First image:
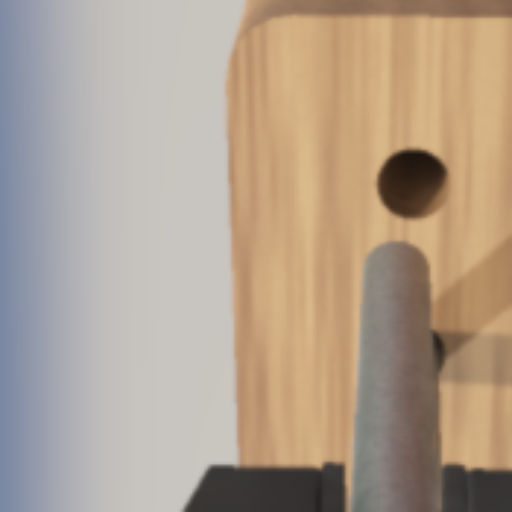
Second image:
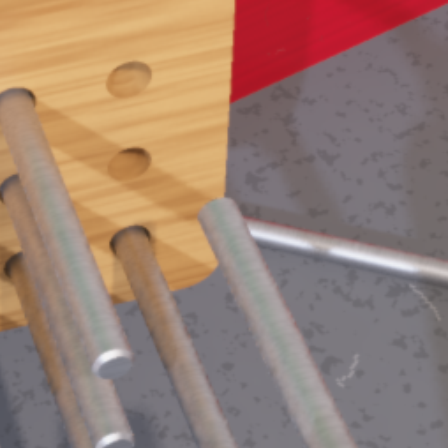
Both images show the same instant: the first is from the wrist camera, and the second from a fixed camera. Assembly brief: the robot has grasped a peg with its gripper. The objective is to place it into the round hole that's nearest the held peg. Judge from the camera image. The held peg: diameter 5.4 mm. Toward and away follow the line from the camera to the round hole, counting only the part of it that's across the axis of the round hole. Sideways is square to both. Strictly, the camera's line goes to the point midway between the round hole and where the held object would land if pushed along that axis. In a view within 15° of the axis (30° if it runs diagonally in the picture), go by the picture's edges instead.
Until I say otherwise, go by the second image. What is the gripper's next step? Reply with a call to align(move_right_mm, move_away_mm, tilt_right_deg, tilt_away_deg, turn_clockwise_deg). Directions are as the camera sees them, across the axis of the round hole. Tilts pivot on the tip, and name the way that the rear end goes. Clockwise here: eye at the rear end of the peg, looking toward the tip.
align(-3.1, 0.5, 0, 0, 0)
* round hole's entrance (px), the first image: (413,184)
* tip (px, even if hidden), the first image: (396,270)
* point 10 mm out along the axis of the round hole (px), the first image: (413,221)
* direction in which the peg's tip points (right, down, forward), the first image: [0.01, -0.50, 0.86]
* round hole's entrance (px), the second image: (129,79)
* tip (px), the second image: (216,209)
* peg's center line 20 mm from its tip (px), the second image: (271,323)
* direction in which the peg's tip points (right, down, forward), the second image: [-0.23, -0.70, 0.68]
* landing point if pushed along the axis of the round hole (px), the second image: (147,67)
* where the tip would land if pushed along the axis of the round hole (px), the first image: (397,155)
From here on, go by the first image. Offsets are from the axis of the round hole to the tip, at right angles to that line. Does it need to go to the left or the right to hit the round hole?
right
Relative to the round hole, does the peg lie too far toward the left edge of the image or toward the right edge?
It lies too far toward the left edge.
